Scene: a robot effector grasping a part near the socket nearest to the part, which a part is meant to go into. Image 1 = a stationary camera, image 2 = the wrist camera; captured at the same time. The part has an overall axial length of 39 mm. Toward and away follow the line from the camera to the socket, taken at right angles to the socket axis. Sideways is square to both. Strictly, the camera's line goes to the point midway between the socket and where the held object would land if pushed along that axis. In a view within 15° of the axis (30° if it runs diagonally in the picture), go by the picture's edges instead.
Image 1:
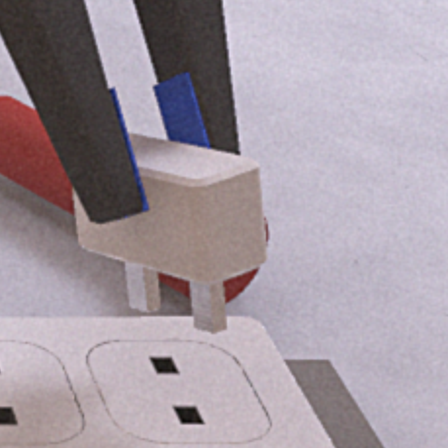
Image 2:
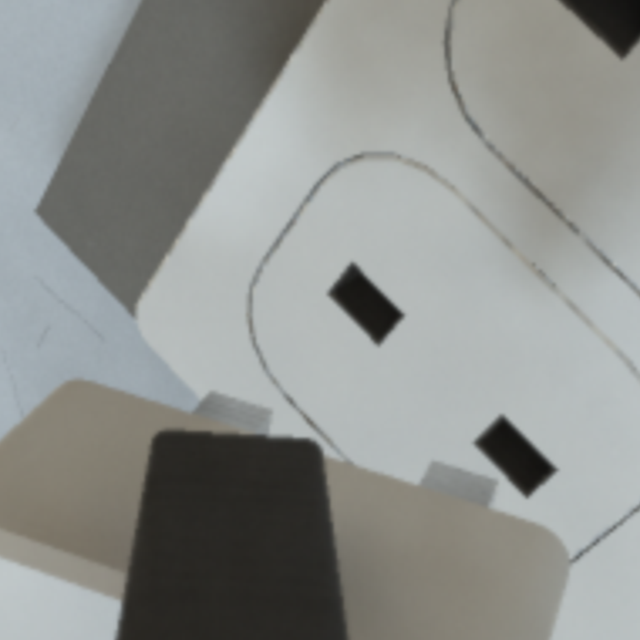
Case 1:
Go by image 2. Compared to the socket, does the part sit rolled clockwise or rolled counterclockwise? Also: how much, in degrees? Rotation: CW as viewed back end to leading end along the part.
Counterclockwise, 26.6°
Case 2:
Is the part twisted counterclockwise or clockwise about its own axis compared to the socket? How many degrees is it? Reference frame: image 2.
Counterclockwise, 26.6°
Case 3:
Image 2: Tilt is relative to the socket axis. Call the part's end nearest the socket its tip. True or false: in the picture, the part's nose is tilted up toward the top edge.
True
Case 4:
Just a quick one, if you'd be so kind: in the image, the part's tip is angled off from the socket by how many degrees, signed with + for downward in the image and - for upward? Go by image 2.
-9.6°
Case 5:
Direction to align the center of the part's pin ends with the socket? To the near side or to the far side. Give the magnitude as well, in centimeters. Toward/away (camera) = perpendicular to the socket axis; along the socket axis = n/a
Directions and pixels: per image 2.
Far side, 0.22 cm
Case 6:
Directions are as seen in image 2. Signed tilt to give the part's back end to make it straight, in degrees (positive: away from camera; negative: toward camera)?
+11.4°
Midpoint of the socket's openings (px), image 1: (176, 389)
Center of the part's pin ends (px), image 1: (177, 319)
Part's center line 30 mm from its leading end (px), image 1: (164, 193)
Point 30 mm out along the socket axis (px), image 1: (193, 275)
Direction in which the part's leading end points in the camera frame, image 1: [0.16, 0.95, 0.27]
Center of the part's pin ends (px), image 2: (349, 449)
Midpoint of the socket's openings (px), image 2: (439, 379)
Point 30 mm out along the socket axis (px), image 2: (269, 521)
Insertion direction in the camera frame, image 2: [0.58, -0.41, 0.70]
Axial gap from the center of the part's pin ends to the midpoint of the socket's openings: 1.88 cm
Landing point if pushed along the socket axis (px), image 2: (449, 366)
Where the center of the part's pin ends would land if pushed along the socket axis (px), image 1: (166, 389)
